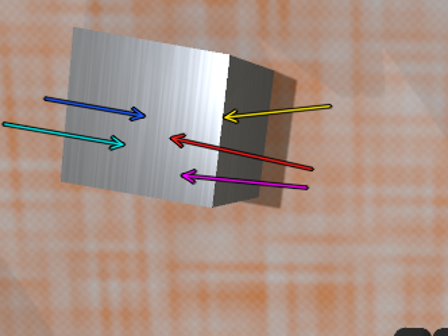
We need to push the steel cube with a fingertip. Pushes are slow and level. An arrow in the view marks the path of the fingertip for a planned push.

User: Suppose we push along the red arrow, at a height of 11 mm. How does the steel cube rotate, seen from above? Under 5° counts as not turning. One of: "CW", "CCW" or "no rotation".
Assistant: CW
